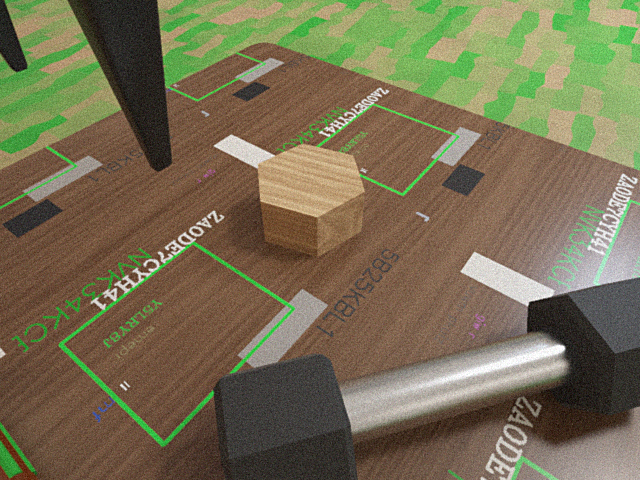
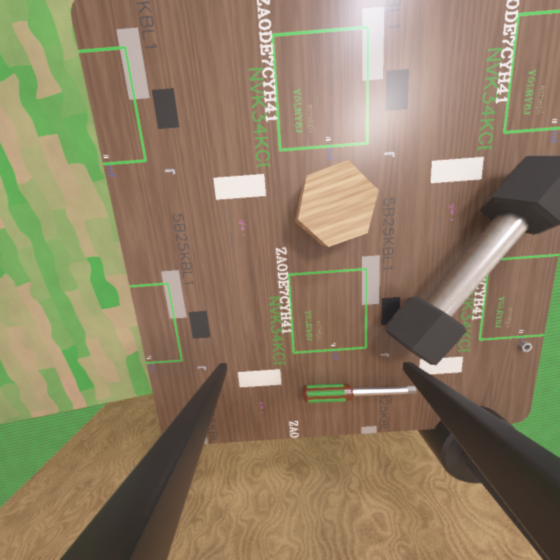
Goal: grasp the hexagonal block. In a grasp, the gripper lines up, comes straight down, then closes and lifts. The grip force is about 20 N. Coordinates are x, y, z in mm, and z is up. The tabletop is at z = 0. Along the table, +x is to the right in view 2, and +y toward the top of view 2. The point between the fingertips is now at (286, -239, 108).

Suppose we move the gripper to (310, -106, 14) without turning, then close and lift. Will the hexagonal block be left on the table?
Yes.

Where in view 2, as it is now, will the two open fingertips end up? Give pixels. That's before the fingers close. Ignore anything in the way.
(273, 163) and (388, 163)

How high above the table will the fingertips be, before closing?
14 mm

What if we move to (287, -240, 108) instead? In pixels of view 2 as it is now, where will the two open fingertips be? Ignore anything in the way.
(228, 367) and (404, 366)

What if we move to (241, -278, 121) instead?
(144, 443) and (326, 442)

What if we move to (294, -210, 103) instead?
(240, 314) and (417, 313)

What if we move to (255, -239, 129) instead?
(150, 393) and (362, 391)

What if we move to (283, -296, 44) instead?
(243, 381) and (353, 380)

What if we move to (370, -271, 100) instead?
(365, 402) and (522, 401)

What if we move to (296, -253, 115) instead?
(243, 397) and (424, 396)

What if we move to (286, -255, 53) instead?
(243, 344) and (363, 343)
